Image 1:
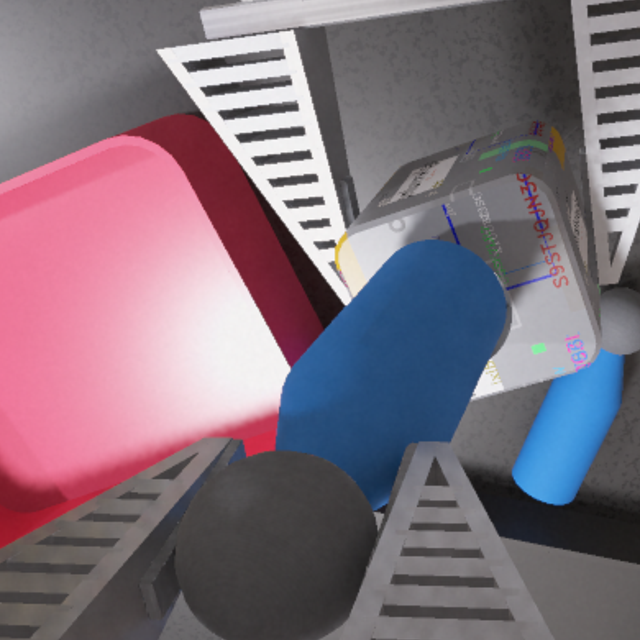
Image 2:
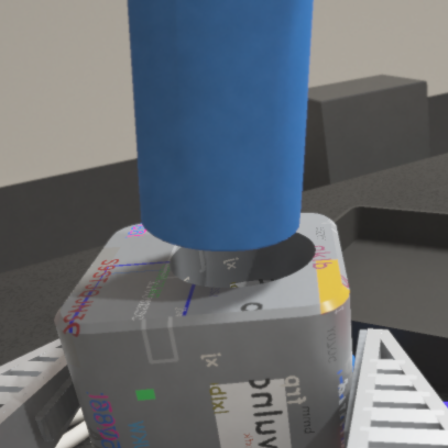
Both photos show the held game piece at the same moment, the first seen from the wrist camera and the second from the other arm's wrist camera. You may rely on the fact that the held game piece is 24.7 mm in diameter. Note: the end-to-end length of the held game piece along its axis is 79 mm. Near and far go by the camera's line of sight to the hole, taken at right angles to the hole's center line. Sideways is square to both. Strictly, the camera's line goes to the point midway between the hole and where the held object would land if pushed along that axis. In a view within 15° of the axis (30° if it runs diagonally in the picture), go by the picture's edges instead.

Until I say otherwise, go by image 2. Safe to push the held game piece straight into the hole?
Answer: Not yet. Swing the held game piece's back end 7 degrees left, pivoting on its leading end. Move the held game piece 3 mm right and 5 mm away from the camera. Then guide it straight in.

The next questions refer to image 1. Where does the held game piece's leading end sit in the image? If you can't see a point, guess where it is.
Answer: (440, 303)

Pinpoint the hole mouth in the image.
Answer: (447, 313)

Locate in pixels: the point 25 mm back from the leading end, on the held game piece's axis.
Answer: (397, 368)

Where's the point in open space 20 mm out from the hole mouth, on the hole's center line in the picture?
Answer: (430, 358)

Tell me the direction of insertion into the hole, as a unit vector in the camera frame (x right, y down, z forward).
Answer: [0.07, -0.44, 0.90]

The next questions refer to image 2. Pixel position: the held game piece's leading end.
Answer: (223, 221)

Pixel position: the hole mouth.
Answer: (244, 253)

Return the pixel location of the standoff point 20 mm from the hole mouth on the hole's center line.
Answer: (229, 141)

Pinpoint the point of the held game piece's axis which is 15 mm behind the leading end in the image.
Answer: (223, 129)

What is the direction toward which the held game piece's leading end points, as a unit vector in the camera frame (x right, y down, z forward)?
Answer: [-0.10, 0.90, 0.42]

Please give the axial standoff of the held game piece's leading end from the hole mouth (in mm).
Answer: 8 mm

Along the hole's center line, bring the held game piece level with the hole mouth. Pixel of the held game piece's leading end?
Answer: (229, 267)

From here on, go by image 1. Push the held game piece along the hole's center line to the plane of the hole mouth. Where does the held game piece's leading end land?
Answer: (447, 286)

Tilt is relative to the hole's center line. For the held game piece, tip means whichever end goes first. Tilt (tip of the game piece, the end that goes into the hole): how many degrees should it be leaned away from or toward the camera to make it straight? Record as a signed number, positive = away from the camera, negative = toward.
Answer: 5°

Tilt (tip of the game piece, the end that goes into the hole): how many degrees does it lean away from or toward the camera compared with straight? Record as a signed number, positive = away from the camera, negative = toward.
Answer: -5°
